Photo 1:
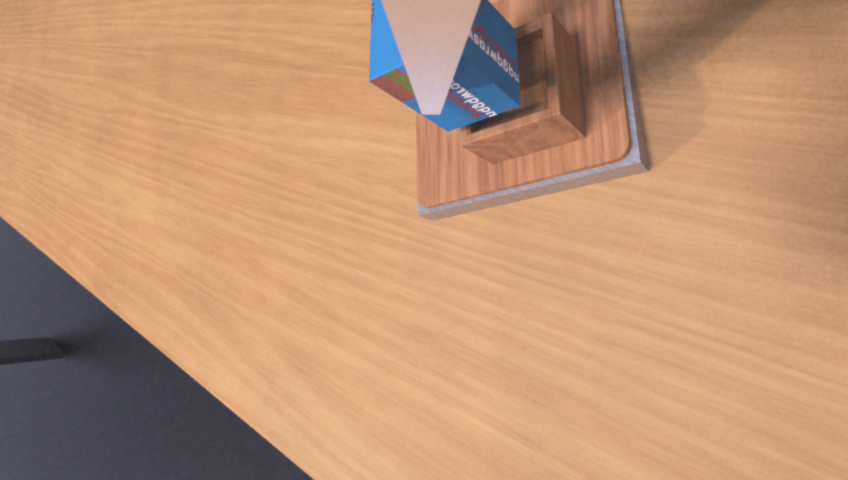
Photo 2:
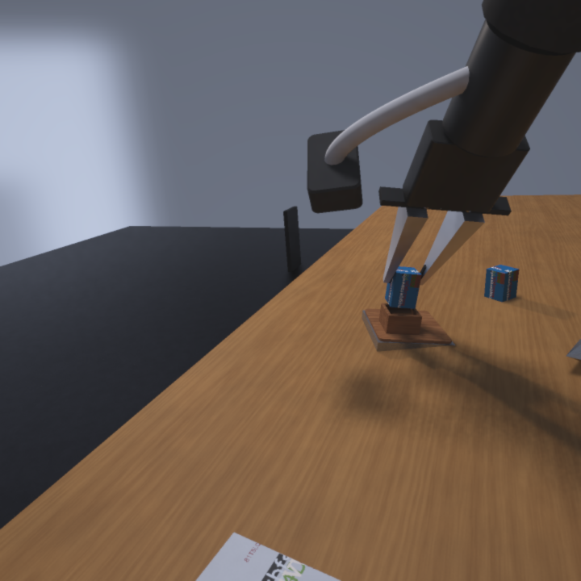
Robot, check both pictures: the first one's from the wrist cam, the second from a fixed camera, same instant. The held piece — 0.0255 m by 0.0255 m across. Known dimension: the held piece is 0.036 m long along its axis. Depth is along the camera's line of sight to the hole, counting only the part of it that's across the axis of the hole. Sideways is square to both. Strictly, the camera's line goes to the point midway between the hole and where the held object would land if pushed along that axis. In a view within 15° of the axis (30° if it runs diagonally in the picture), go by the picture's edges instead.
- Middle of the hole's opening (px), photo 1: (504, 80)
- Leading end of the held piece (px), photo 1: (481, 82)
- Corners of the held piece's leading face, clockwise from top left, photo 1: (447, 62), (516, 30), (520, 106), (448, 132)
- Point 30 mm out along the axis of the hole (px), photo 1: (448, 31)
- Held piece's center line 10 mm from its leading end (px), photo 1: (463, 67)
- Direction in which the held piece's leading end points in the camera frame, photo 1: [0.61, 0.22, 0.76]
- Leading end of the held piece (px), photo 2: (399, 303)
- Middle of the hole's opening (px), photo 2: (401, 309)
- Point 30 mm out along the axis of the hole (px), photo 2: (405, 281)
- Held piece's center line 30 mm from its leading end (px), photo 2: (404, 275)
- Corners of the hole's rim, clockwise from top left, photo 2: (385, 304), (410, 305), (417, 314), (391, 313)
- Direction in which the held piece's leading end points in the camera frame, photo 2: [-0.08, 0.94, 0.33]
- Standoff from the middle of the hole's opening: 4.2 mm
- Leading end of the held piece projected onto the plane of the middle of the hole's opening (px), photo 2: (399, 307)
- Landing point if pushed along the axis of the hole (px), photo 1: (488, 88)

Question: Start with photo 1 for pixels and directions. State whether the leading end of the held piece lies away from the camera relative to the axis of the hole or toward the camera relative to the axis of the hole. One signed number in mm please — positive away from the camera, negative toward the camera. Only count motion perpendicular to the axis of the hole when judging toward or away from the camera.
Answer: 2.9

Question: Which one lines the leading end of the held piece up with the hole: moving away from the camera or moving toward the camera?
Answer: Toward

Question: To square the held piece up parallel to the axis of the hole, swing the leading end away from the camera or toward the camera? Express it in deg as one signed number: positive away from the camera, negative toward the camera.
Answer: 2

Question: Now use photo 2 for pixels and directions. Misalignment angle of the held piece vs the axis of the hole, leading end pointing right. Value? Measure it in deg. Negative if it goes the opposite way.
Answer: -1

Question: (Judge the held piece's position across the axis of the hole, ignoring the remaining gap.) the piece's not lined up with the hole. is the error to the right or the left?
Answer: to the left

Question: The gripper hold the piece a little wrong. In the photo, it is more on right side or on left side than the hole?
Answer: Left side

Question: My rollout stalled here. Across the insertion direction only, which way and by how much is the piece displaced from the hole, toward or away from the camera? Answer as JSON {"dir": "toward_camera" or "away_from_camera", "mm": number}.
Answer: {"dir": "away_from_camera", "mm": 5.1}
